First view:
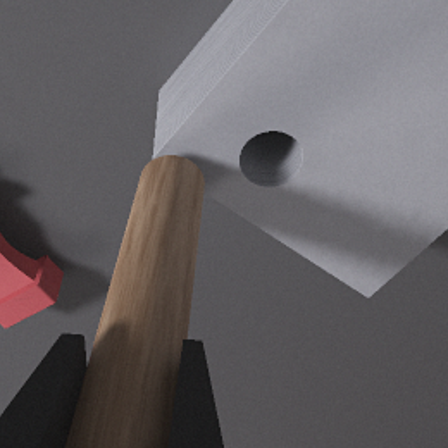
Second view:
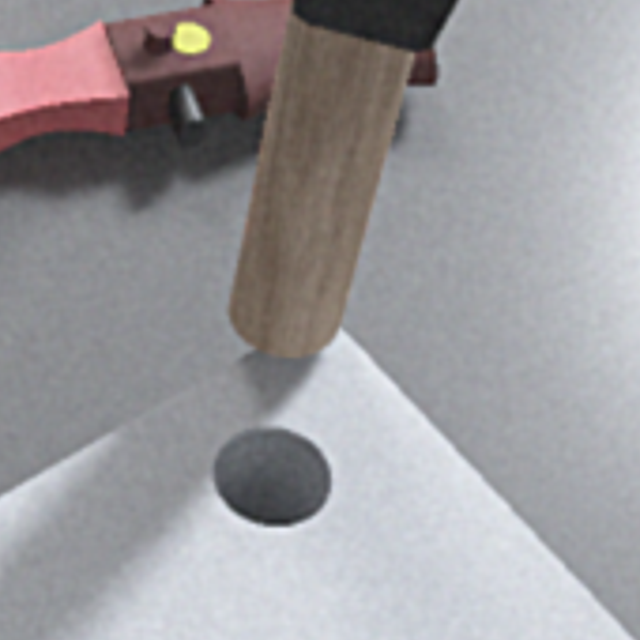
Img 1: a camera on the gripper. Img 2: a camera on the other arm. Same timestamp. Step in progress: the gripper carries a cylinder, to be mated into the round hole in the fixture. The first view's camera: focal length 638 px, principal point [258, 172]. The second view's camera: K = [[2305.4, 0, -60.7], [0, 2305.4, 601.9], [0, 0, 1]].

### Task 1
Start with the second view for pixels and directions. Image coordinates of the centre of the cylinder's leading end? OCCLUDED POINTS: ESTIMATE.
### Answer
[282, 323]
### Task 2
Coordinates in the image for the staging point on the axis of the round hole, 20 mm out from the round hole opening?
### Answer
[296, 386]
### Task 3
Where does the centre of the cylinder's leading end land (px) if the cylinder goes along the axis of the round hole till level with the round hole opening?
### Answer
[281, 327]
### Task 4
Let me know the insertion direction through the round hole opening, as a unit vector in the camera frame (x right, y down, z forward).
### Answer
[-0.02, 0.49, 0.87]
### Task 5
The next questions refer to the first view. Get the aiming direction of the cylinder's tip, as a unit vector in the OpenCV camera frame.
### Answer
[-0.01, -0.52, 0.86]
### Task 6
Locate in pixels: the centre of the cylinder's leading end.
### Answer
[173, 178]
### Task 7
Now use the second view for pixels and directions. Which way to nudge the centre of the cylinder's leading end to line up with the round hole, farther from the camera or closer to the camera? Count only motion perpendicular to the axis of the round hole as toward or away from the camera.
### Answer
closer
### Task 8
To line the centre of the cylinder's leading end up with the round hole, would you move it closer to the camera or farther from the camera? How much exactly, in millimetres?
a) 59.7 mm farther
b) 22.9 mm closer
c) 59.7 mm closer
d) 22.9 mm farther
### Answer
b
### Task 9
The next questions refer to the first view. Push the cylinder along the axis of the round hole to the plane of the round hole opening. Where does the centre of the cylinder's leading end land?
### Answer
[173, 176]
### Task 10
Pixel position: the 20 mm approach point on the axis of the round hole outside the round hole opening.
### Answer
[282, 207]
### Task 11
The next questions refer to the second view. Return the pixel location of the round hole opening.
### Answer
[272, 476]
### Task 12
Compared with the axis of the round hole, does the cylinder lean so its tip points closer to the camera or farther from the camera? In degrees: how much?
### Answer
closer, 5°
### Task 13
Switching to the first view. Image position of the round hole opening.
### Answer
[271, 159]
